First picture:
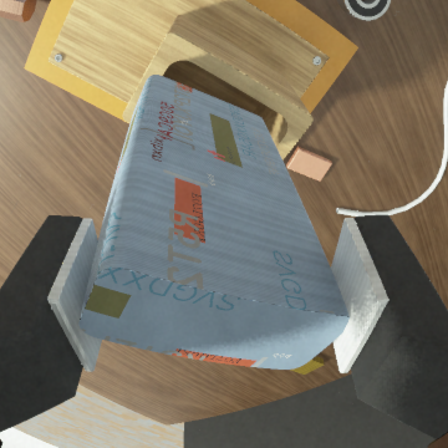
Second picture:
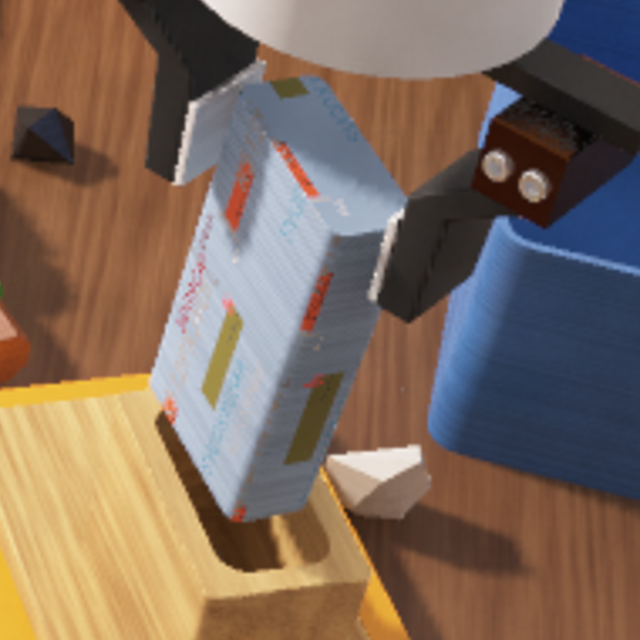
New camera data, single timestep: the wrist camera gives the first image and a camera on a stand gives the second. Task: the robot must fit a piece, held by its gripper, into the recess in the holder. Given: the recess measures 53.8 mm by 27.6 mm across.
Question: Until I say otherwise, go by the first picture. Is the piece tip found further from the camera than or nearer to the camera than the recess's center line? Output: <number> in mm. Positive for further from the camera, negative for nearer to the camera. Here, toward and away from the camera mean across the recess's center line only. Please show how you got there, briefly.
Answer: The first picture: leading end at [199, 119], recess at [219, 118]
The second picture: leading end at [226, 441], recess at [241, 482]
Let g be the gap along the axis, d the offset away from the first picture's camera, and s the offset to the right in the first picture
s ≈ -7.5 mm
In the first picture it looks -0.1 mm out along the axis: 0.4 g + 0.91 d + 0.06 s = -0.1
In the second picture it looks 8.2 mm out along the axis: 0.72 g - 0.62 d - 0.3 s = 8.2
Solving: g = 6.2 mm, d = -2.4 mm
=> -2.4
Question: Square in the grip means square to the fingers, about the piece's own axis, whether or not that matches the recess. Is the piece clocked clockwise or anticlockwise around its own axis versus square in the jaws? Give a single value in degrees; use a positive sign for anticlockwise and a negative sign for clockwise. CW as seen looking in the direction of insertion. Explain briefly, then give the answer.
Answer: Across its leading end, its midline runs from [139, 96] to [254, 141]
Square in the fingers, that would run from [136, 123] to [261, 117]
So it's rolled about 26° clockwise
=> -26
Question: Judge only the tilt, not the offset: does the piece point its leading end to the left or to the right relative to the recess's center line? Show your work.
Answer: Leading end at [199, 119]
50 mm back along its center line: [208, 203]
If it were straight, that would be at [197, 202]
The difference has a component of 11.3 px to the right
At about 4.05 px/mm, that's 11.3 / 4.05 = 2.8 mm
Its tail end leans asin(2.8 / 50) = 3° that way, so its leading end points to the left
=> left
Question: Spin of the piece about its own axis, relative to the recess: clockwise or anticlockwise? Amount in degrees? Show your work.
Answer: Across its leading end, its midline runs from [139, 96] to [254, 141]
Matched to the recess, that would run from [142, 90] to [251, 147]
So it's rolled about 6° anticlockwise
=> 6° anticlockwise
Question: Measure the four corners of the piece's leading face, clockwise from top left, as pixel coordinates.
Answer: [150, 71], [267, 119], [242, 163], [130, 120]
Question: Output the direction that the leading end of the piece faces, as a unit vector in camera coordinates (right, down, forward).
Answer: [-0.05, -0.48, 0.87]
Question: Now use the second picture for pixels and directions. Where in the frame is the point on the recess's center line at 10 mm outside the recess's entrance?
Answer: [250, 451]
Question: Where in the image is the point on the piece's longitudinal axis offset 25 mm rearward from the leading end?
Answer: [253, 365]
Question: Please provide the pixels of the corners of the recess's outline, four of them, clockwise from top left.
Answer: [146, 408], [256, 395], [339, 560], [224, 576]
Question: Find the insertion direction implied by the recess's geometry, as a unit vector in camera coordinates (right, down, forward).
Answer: [-0.09, 0.68, 0.73]
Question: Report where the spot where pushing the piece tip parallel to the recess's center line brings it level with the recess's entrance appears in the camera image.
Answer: [221, 460]
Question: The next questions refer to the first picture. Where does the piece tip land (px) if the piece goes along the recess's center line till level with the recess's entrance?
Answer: [199, 113]
